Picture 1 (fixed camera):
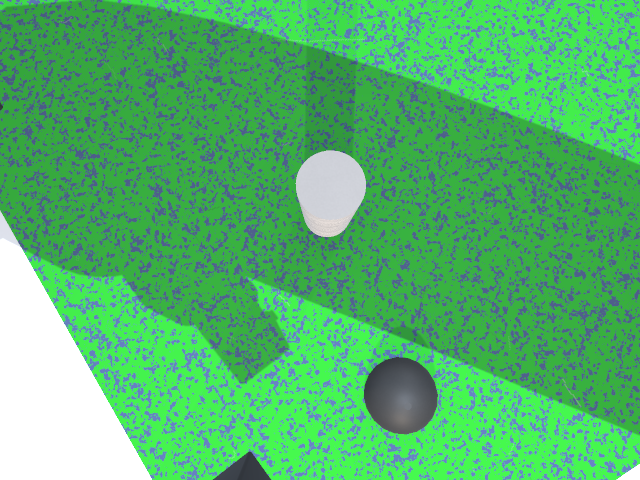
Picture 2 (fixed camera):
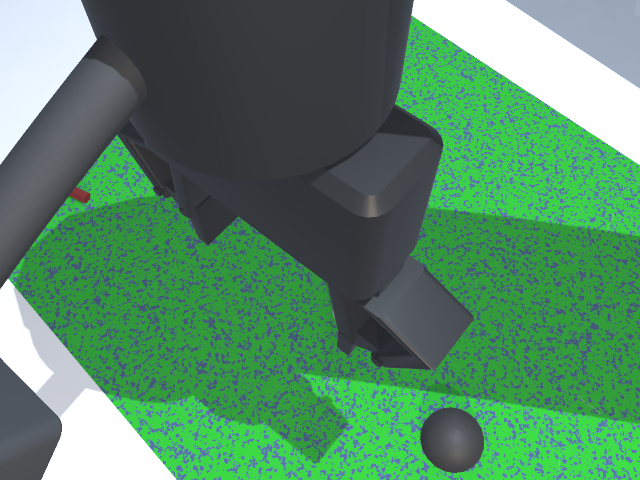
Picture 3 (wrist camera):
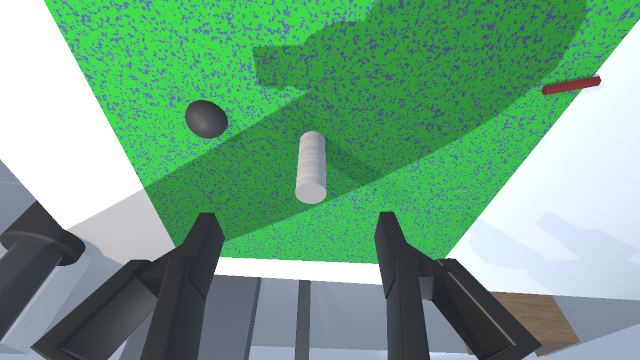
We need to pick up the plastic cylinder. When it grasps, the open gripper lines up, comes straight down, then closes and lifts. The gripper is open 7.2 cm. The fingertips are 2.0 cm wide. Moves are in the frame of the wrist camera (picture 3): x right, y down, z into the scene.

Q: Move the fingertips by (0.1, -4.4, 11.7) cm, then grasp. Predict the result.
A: It's held firmly, and lifts cleanly.
